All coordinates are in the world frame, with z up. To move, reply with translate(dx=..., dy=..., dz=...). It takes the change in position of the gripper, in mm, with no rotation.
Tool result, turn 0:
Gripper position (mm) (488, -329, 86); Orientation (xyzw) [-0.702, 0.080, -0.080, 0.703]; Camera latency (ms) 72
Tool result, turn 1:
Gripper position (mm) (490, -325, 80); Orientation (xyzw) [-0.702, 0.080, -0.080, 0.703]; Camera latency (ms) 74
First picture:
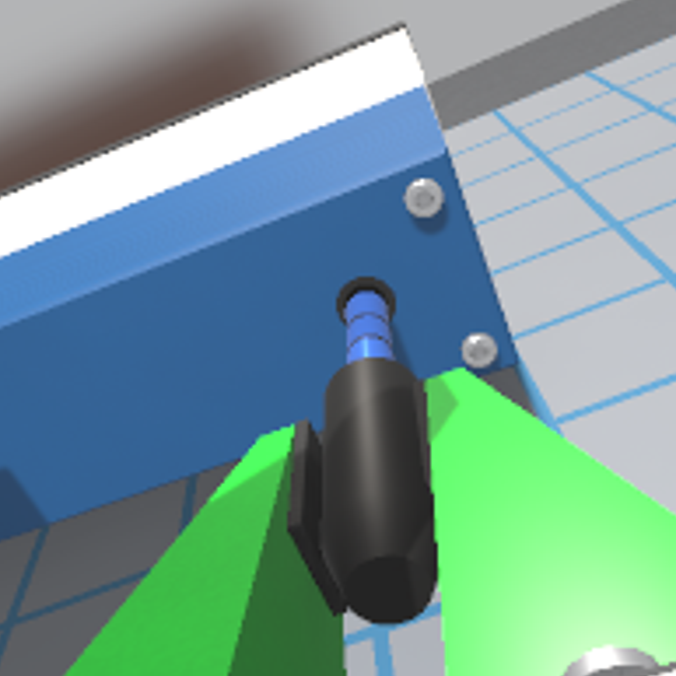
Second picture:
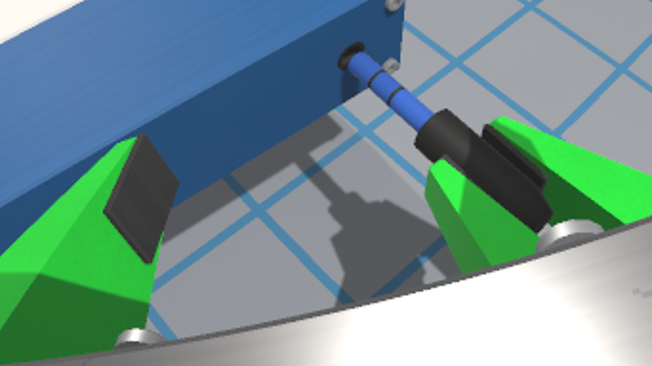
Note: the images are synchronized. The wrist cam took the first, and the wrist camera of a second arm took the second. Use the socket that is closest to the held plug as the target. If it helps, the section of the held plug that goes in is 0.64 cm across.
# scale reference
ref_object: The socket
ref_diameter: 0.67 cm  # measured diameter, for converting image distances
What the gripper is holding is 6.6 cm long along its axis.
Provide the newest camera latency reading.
74 ms
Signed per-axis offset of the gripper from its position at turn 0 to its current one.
(2, 4, -6)
